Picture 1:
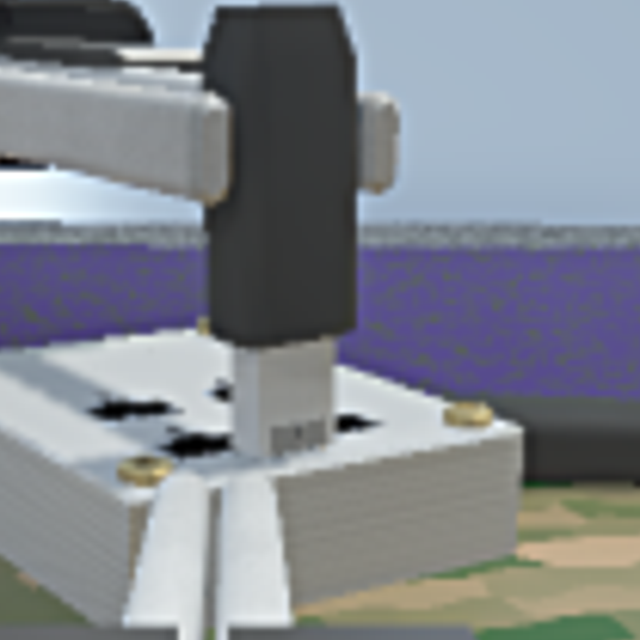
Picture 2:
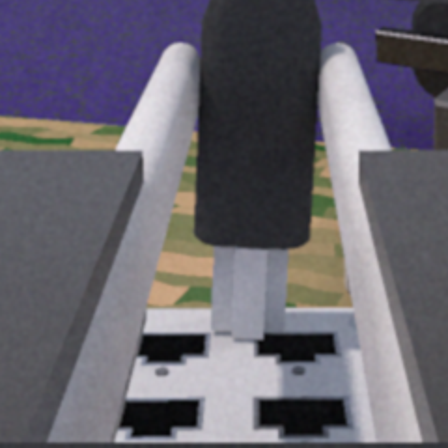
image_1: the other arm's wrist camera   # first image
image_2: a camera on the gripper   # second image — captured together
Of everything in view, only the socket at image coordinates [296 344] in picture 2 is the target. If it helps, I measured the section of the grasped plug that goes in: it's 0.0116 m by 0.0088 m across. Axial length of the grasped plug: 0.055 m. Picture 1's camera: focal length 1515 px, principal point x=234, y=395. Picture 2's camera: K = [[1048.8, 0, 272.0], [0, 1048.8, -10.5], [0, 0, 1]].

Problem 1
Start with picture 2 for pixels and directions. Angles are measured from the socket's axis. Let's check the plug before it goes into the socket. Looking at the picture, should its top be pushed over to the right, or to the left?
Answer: Left
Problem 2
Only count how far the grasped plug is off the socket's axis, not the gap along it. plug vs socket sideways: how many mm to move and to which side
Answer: 7.7 mm, right
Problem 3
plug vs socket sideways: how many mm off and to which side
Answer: 7.7 mm, left
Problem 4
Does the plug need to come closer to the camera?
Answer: Yes.
